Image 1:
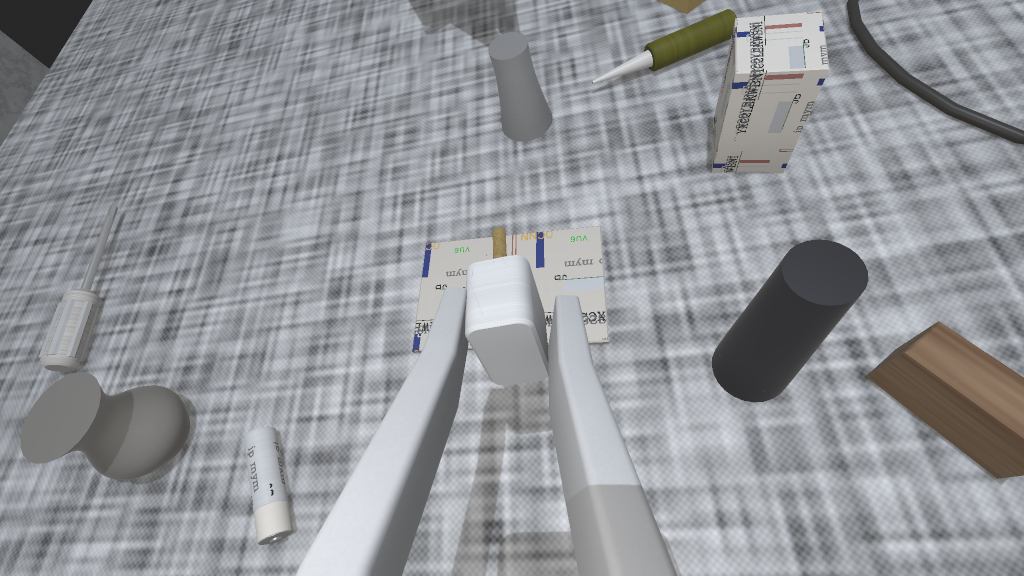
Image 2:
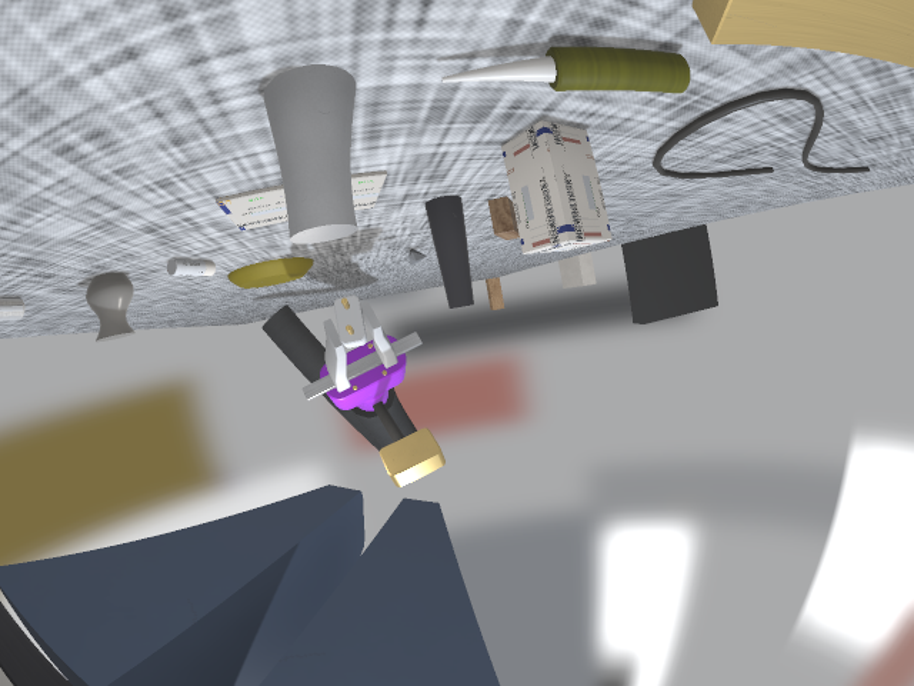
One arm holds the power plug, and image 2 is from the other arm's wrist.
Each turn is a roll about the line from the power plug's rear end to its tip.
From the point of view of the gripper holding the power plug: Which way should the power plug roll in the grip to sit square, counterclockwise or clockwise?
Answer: clockwise
